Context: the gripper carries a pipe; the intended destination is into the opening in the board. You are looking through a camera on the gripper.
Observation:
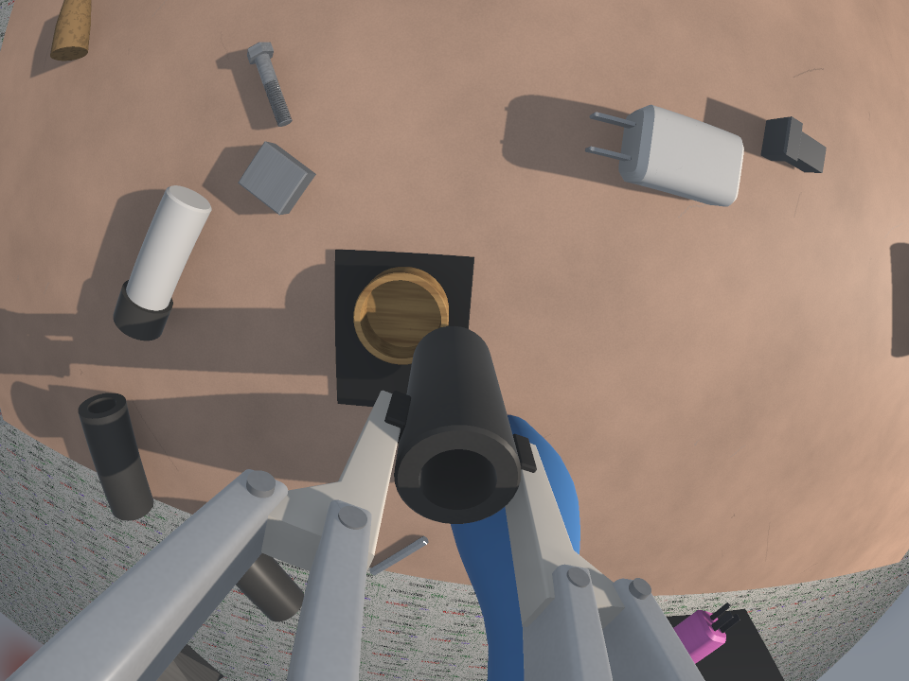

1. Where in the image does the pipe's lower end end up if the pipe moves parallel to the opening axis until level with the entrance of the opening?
[452, 361]
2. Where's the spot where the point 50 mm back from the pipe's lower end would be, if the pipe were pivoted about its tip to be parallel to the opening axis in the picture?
[450, 438]
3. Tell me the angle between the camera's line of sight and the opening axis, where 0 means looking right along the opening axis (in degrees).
18°
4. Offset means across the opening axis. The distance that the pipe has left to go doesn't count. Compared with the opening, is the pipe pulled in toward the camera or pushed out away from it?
Pushed out
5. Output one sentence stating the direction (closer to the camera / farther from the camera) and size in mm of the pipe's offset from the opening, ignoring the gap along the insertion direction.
The pipe is 11.6 mm farther from the camera.
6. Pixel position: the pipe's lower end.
[452, 363]
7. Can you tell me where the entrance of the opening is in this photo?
[400, 320]
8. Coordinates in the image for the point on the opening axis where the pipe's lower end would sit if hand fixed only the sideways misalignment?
[399, 322]
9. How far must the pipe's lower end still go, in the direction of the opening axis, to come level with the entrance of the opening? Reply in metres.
0.0025 m
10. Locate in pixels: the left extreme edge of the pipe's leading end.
[413, 356]
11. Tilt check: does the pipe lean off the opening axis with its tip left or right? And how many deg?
Left, 2°
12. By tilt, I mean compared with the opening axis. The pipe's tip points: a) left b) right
a
